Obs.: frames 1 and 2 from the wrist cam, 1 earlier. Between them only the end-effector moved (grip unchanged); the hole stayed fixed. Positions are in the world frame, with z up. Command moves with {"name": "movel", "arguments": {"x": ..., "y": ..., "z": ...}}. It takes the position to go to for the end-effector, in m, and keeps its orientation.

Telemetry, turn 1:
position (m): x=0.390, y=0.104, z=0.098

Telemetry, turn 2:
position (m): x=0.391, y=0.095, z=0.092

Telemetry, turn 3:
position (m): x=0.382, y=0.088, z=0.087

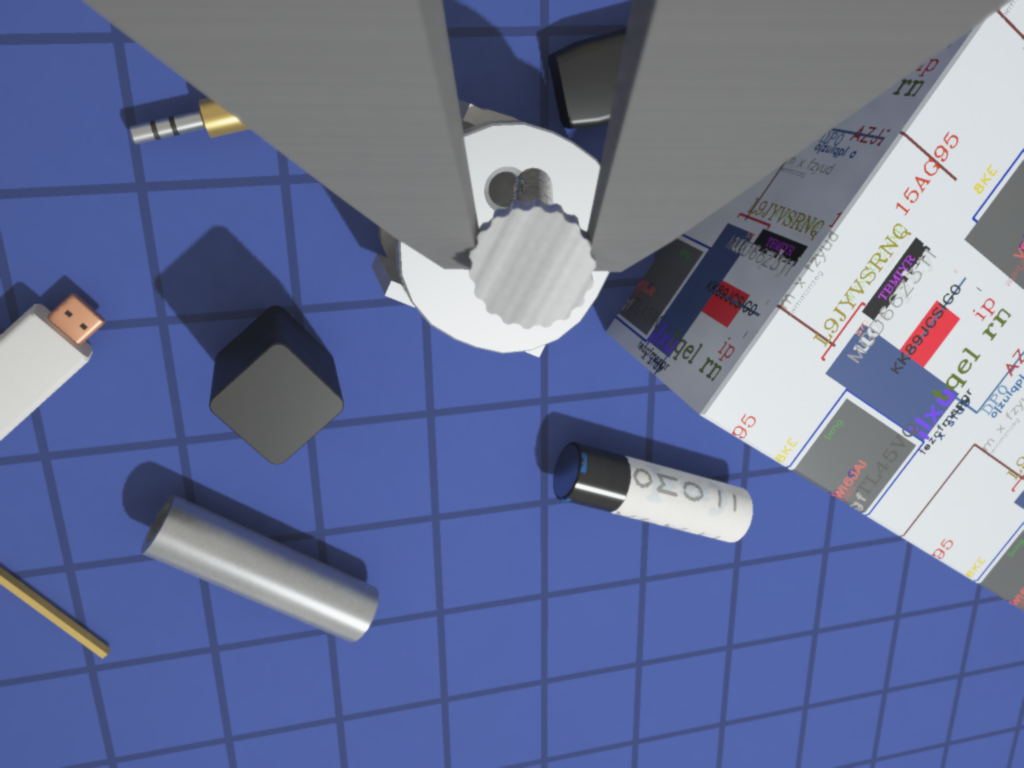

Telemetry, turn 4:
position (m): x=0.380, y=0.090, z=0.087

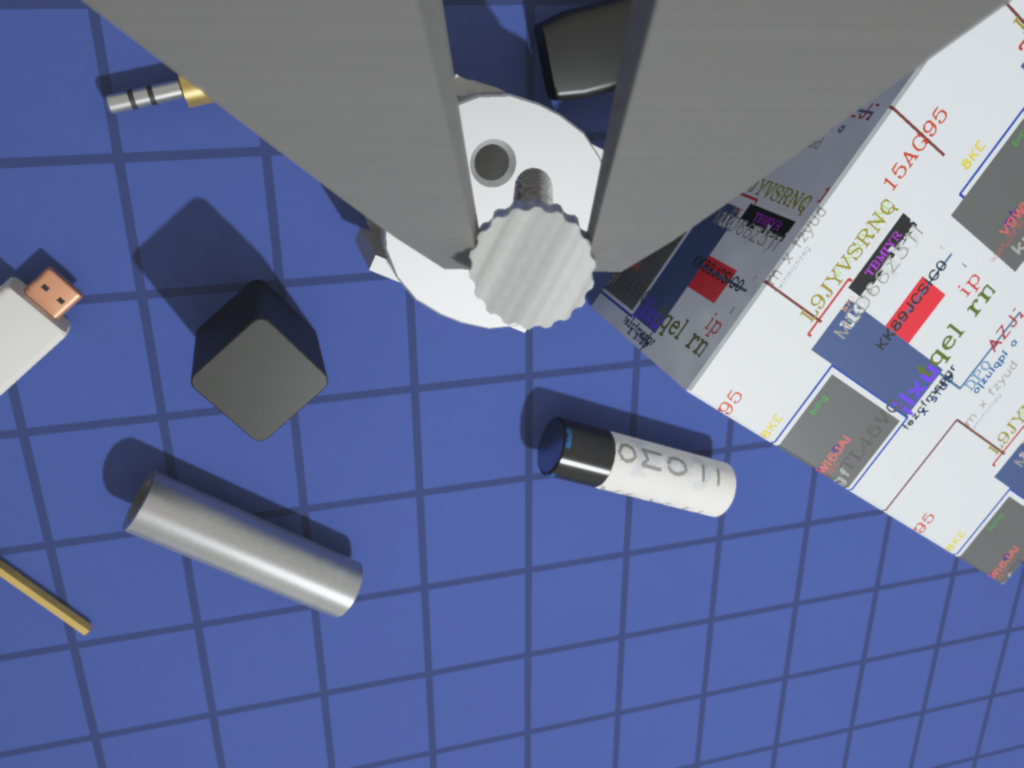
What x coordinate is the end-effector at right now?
0.380 m
